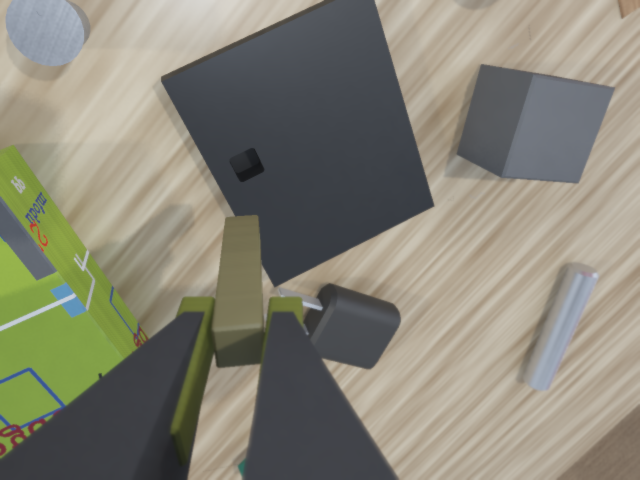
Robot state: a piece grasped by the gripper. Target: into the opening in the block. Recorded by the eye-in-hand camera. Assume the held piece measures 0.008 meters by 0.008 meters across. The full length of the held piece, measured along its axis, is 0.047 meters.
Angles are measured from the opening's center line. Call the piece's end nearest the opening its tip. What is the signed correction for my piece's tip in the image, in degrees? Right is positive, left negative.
-8.0°
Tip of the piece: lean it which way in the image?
Left
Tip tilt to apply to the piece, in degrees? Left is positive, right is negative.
+8.0°
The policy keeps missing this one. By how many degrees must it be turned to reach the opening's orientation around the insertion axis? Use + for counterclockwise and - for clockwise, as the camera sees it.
21.0°
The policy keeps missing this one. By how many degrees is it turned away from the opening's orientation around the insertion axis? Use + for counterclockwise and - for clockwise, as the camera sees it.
-21.0°
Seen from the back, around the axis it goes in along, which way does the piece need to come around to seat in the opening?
Counterclockwise
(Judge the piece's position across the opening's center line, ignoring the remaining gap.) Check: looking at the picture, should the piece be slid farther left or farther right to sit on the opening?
Farther right
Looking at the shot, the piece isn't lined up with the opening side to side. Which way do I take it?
Right
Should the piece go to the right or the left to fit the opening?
It should go to the right.
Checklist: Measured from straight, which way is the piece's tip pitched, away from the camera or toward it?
The tip is pitched 3.9° away from the camera.
